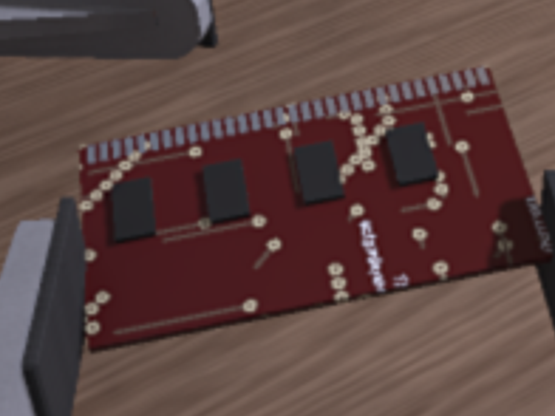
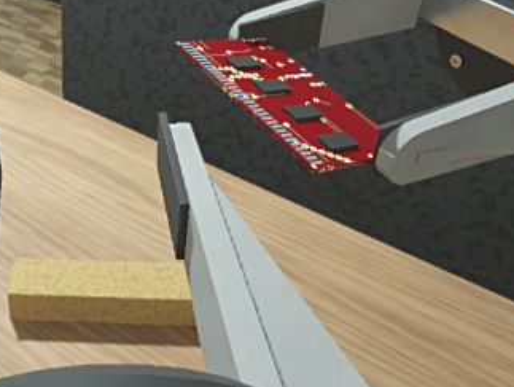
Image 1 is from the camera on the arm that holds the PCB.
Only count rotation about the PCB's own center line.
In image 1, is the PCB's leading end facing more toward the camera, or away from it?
Away
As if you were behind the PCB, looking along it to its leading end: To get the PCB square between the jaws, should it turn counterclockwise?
No
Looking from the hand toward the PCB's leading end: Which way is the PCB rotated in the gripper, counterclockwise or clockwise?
Counterclockwise
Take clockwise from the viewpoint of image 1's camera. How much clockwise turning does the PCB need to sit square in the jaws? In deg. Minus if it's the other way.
5
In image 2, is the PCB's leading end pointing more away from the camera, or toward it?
Toward
